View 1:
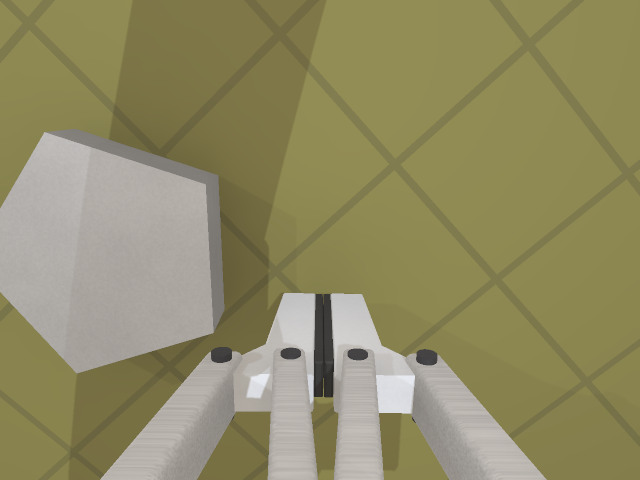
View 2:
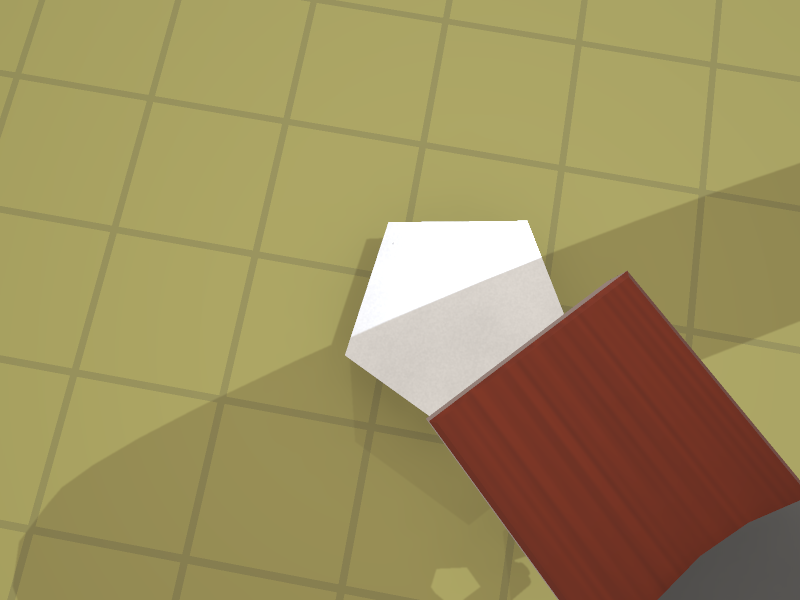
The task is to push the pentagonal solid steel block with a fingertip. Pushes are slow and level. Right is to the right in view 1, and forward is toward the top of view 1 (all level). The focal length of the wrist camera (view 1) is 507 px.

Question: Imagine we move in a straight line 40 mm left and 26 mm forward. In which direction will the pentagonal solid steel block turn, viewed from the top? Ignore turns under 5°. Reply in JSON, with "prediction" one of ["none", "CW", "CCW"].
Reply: {"prediction": "CCW"}

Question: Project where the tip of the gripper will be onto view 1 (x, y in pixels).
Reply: (186, 225)

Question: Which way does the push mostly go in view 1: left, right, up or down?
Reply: left

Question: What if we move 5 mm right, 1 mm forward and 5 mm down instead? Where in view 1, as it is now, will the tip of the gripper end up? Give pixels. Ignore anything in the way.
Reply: (337, 298)
